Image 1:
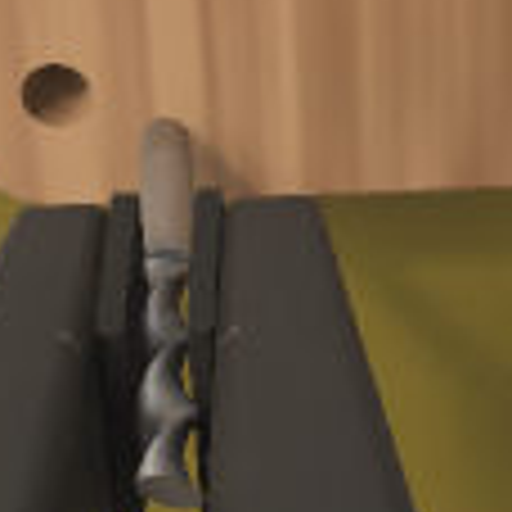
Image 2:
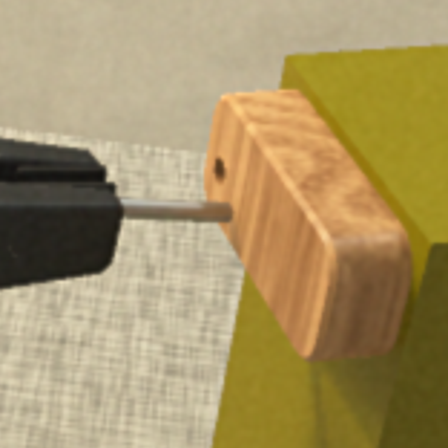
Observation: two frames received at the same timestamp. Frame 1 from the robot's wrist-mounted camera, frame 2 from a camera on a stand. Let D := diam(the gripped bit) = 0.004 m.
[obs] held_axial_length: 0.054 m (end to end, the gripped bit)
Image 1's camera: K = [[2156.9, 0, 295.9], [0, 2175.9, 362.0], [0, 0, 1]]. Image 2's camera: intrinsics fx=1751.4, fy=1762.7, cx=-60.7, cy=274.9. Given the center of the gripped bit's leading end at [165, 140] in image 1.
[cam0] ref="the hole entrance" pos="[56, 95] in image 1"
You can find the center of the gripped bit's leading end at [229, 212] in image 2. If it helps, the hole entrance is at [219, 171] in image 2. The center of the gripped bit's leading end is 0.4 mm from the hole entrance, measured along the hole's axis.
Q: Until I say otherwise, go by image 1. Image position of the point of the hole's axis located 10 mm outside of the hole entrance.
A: [46, 165]
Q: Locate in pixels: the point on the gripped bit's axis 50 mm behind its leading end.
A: [169, 456]
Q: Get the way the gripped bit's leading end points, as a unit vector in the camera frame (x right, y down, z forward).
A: [-0.06, -0.45, 0.89]
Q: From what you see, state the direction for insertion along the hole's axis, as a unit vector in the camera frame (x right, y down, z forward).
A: [-0.01, -0.61, 0.80]
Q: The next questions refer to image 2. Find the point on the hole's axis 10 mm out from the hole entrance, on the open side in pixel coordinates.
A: [170, 175]
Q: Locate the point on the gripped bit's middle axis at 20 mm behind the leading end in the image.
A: [134, 208]
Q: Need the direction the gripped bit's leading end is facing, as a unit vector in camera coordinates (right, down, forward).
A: [0.94, 0.03, 0.35]
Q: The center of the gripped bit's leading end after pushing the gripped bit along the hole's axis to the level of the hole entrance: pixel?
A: [231, 212]
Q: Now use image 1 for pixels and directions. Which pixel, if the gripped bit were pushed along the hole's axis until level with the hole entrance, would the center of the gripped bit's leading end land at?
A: [165, 137]
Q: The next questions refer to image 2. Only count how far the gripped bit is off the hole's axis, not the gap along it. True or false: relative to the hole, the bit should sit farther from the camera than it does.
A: True
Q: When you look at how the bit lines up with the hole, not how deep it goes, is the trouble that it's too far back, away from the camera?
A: No
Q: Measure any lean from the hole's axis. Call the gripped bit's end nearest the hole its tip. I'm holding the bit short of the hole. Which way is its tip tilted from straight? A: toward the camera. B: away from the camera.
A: B
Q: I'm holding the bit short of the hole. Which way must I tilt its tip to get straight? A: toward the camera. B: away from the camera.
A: A
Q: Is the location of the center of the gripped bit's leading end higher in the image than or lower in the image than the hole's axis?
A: lower
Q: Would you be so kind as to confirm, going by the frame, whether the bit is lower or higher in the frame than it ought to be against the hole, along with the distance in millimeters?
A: Lower, 8.0 mm
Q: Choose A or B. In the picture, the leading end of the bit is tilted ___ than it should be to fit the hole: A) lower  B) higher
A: A
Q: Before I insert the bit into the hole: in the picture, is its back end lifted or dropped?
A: Lifted
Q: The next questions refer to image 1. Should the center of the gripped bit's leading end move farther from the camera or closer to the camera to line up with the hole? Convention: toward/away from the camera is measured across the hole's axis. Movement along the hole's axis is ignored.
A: closer
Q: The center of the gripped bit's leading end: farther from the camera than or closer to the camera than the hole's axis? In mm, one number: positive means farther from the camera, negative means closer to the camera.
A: 2.5
